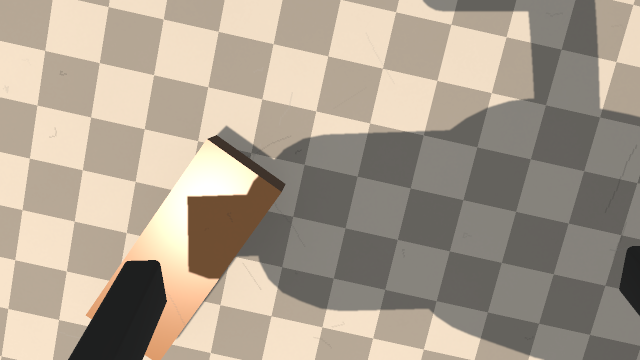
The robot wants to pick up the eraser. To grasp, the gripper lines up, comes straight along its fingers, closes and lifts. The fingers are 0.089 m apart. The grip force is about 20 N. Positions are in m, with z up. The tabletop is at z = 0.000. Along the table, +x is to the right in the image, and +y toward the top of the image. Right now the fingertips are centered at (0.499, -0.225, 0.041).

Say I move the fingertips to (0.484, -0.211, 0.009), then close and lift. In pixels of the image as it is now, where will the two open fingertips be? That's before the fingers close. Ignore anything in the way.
(139, 181) and (498, 169)

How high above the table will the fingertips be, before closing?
0.009 m

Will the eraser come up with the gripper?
No.
